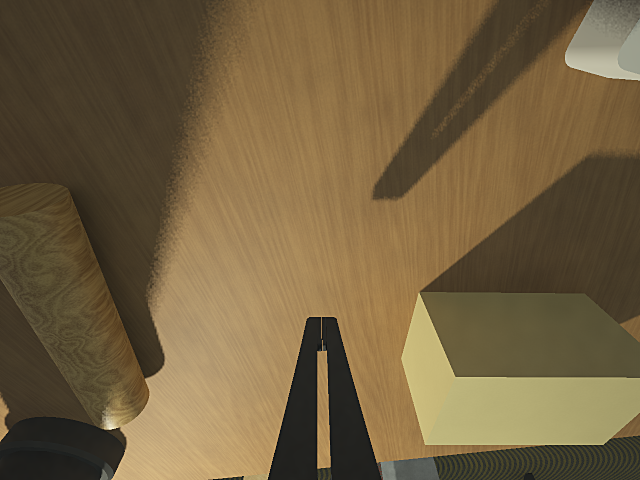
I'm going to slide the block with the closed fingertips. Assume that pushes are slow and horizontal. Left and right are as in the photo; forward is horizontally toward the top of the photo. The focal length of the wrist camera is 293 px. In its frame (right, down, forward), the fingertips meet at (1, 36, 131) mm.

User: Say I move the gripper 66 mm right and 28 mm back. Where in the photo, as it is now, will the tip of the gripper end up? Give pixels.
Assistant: (453, 358)

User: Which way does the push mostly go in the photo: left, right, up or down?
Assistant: right

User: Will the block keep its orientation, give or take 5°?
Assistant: Yes

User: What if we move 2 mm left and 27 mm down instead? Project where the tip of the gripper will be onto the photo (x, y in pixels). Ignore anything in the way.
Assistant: (316, 280)

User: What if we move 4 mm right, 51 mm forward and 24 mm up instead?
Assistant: (336, 258)

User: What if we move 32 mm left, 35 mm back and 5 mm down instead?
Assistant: (260, 359)
